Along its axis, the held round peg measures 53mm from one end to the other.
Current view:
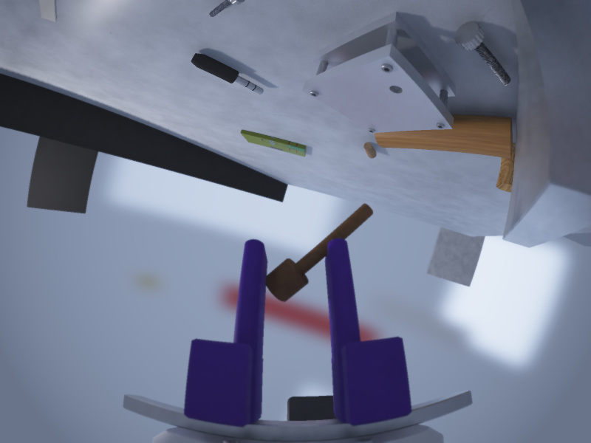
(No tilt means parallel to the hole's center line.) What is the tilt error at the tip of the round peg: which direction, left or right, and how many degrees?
Right, 31°

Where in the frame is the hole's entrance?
x=396, y=89

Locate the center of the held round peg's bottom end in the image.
x=369, y=207

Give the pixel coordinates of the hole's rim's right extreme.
x=402, y=91

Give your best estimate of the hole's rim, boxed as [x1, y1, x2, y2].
[389, 85, 402, 93]

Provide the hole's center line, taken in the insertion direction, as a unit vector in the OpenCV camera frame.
[0.28, -0.96, -0.04]

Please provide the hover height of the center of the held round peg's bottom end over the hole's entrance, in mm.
59

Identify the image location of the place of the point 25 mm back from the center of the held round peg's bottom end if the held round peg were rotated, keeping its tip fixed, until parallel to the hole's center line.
x=351, y=264

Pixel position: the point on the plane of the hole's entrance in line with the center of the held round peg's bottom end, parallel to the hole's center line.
x=396, y=89
